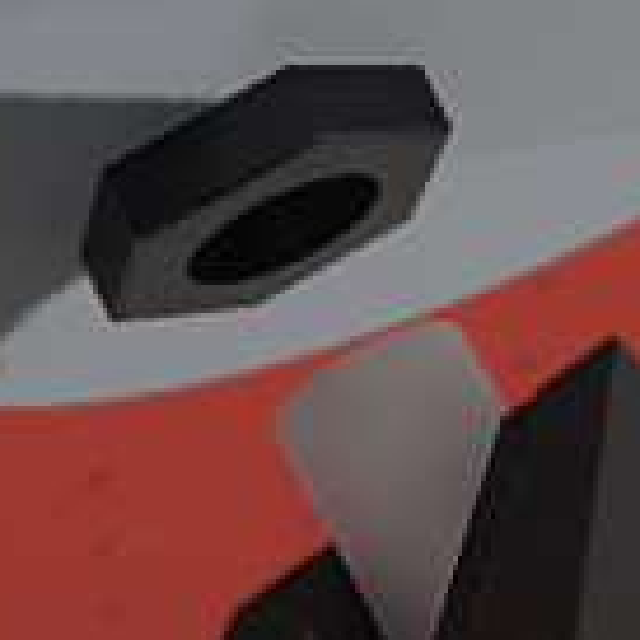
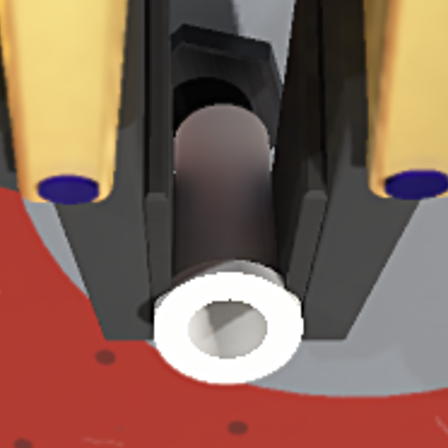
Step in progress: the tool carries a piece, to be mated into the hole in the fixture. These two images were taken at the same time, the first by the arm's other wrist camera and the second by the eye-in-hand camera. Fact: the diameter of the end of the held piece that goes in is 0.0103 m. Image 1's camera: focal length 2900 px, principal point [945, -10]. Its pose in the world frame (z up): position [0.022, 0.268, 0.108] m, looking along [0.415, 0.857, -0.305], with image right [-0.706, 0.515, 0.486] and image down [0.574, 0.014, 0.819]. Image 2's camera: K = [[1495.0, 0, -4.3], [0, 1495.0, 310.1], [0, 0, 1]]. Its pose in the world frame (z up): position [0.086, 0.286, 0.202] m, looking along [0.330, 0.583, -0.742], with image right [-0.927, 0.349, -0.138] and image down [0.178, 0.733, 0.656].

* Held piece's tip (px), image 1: [367, 379]
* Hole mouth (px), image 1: [285, 230]
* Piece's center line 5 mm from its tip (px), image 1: [413, 463]
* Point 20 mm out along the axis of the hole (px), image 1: [450, 565]
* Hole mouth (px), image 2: [206, 116]
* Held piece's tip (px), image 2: [221, 144]
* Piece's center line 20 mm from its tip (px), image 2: [225, 258]
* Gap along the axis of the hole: 10.5 mm
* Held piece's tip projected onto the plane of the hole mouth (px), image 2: [223, 91]
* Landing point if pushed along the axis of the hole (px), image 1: [280, 202]
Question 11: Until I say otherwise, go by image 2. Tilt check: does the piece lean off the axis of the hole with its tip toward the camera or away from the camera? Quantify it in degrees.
0°
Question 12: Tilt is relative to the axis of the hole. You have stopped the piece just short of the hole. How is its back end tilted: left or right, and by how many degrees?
Right, 3°
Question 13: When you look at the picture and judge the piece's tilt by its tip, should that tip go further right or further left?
The tip should go further right.
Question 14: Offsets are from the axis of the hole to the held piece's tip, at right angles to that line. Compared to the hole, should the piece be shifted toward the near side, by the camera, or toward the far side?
Toward the far side, 3.6 mm.
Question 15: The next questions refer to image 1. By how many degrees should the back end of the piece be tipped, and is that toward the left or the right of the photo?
2°, toward the left.
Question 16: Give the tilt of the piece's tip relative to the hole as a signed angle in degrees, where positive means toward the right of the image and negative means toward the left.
-2°
